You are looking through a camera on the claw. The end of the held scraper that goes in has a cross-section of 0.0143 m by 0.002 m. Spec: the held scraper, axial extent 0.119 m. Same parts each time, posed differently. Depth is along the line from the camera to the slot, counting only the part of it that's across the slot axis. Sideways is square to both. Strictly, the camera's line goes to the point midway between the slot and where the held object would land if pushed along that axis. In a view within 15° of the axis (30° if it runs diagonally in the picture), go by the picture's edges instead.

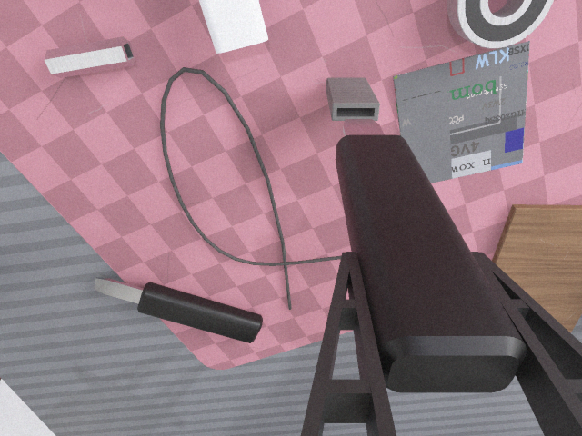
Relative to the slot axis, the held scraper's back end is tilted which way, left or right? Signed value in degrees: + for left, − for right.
0
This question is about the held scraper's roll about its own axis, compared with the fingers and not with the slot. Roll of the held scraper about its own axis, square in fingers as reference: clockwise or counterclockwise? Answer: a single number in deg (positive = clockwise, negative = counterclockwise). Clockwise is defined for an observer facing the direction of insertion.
0
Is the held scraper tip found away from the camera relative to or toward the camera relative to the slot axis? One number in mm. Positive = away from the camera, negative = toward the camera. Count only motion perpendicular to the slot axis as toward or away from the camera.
0
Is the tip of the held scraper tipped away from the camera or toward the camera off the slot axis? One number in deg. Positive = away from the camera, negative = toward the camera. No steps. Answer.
0
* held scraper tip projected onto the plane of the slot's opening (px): [355, 112]
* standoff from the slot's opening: 10 mm

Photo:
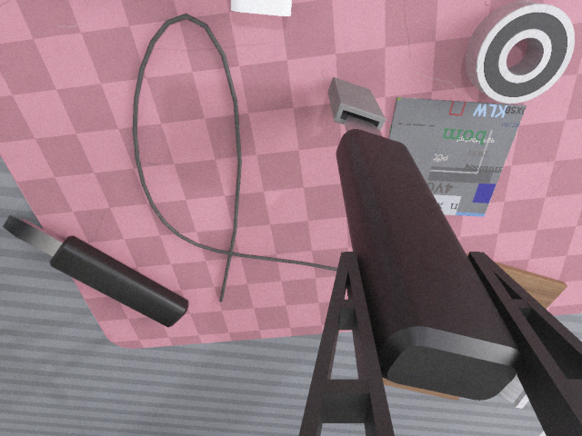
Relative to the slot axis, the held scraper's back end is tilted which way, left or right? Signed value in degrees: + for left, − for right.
0
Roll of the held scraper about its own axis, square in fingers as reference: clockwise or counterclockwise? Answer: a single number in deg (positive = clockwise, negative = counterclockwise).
18
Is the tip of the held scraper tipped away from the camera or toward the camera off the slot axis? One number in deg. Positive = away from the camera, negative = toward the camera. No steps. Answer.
0
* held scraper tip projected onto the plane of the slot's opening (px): [359, 120]
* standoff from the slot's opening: 0 mm

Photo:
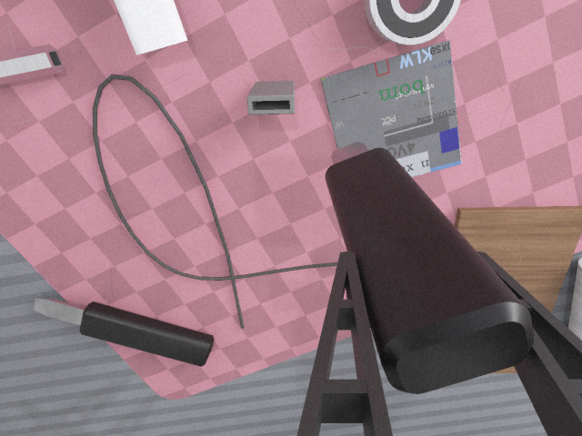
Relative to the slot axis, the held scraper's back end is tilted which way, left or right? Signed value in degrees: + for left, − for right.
-2
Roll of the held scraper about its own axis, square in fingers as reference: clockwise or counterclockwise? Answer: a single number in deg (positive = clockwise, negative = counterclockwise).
-21
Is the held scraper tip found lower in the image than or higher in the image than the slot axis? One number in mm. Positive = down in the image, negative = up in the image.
15
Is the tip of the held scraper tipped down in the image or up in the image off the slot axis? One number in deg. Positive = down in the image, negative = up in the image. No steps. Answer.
1
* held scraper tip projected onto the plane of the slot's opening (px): [342, 140]
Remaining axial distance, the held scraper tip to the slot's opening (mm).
Unclear from nearly end-on: roughly 0 to 14 mm. A side view would settle it.

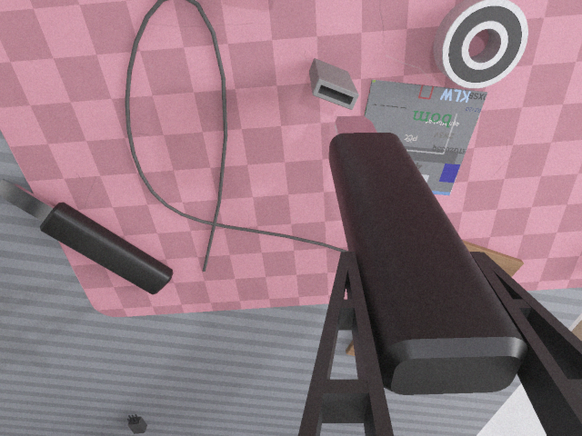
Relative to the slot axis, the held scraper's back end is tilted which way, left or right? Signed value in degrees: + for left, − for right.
-1
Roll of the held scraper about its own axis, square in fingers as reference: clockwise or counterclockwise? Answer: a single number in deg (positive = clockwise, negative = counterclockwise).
0
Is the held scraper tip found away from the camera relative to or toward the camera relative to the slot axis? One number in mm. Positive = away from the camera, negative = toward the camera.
3
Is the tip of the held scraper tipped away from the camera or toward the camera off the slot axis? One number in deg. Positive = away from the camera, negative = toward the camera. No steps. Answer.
-1
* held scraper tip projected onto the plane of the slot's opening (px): [343, 99]
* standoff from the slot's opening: 24 mm

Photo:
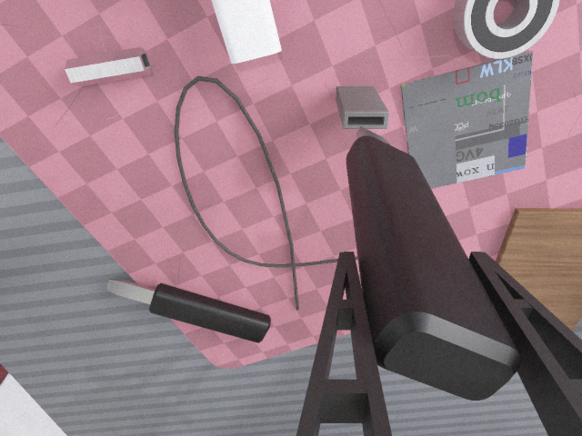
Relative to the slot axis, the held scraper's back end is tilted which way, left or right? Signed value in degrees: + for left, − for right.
1
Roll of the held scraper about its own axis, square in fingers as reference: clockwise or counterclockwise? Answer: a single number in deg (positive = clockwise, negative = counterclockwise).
25
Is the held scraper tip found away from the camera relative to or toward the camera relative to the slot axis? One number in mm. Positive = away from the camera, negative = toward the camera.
0
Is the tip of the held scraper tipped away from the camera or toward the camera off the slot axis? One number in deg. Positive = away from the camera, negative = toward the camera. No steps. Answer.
4
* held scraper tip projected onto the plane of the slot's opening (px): [366, 120]
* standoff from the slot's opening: 15 mm

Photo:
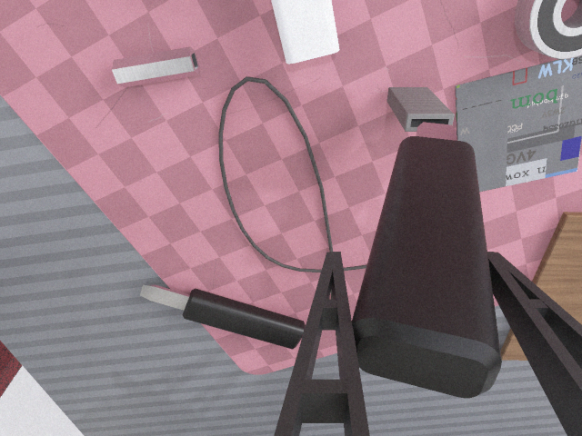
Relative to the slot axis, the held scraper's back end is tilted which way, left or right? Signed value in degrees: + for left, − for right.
18
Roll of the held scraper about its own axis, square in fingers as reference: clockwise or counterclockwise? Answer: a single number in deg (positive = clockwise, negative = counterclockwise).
0
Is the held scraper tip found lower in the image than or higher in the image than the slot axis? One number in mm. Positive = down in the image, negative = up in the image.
-4
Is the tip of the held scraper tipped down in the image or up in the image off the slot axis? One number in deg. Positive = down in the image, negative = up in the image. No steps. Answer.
0
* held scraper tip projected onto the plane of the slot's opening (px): [428, 114]
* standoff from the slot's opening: 12 mm

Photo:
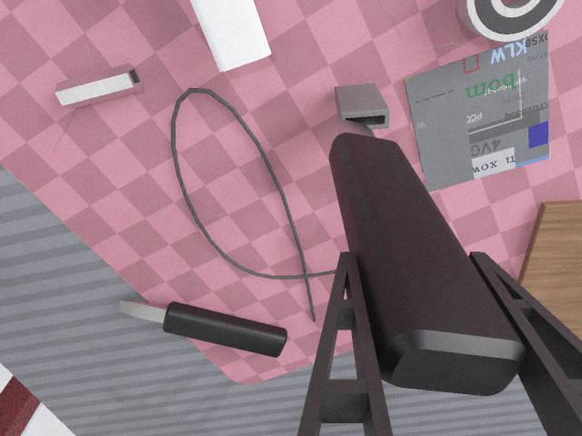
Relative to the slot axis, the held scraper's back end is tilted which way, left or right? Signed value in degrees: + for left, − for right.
-3
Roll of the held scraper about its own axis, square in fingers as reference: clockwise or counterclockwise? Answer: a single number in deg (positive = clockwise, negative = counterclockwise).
12
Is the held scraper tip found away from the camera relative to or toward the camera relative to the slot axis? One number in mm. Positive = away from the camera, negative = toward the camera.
-2
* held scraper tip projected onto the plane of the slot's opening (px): [350, 120]
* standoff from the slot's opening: 2 mm

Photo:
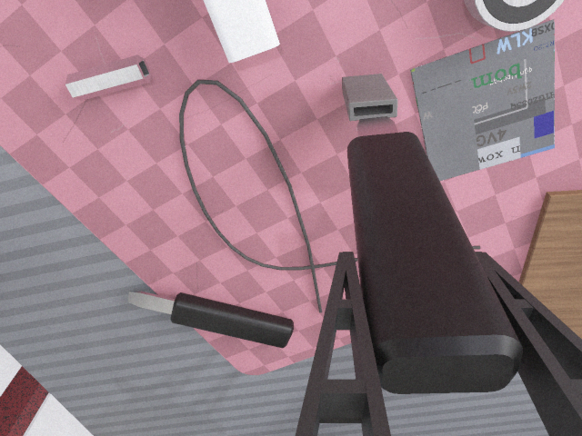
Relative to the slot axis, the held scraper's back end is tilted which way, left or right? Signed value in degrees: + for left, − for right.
2
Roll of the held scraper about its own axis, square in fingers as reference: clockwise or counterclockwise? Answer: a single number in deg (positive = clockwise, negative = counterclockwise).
-7
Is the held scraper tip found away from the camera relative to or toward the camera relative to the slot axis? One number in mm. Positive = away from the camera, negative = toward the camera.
1
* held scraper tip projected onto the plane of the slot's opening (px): [371, 113]
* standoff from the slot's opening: 6 mm
